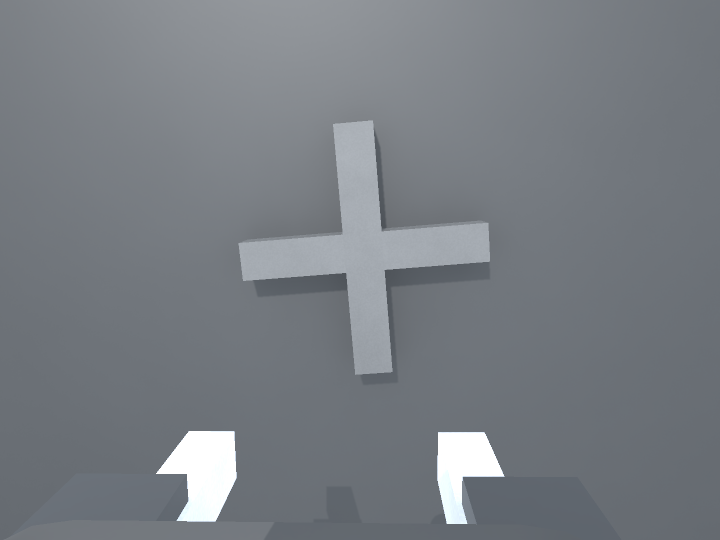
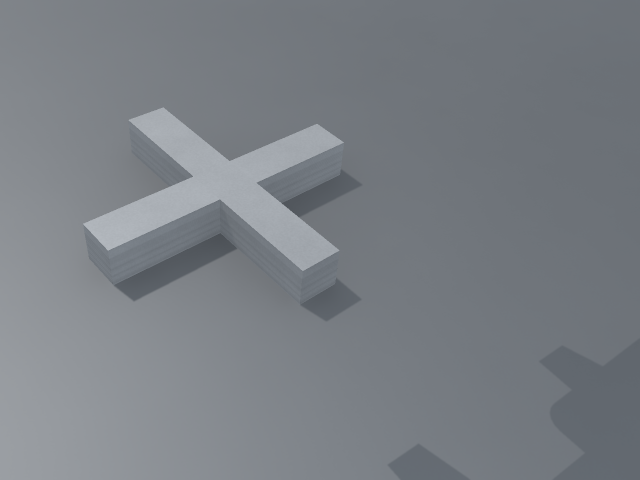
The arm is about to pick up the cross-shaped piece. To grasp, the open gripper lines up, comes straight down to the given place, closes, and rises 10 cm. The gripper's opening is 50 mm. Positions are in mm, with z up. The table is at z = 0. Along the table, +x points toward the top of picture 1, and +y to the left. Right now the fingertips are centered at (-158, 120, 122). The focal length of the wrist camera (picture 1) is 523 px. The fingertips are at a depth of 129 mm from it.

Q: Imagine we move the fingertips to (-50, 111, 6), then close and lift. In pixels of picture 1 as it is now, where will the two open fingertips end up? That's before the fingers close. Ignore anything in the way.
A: (318, 88) and (434, 86)

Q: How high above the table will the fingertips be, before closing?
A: 6 mm

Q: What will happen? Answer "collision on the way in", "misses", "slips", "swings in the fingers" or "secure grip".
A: misses
